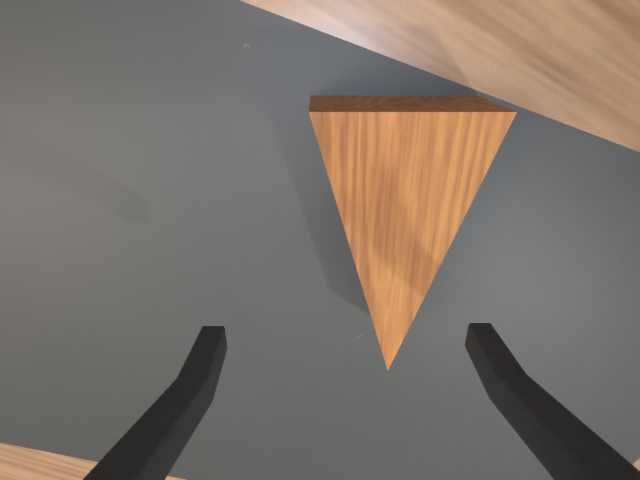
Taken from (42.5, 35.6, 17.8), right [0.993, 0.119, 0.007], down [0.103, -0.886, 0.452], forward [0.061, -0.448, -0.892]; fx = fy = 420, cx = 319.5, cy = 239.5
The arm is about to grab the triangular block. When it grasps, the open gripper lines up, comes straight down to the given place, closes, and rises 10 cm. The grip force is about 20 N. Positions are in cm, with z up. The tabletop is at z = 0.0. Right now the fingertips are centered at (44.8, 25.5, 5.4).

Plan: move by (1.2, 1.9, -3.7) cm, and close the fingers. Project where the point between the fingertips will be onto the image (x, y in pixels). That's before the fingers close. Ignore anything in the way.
(376, 249)

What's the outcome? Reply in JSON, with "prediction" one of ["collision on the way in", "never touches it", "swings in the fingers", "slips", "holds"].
{"prediction": "holds"}

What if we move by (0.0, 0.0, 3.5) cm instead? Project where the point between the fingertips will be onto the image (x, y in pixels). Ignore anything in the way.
(353, 412)
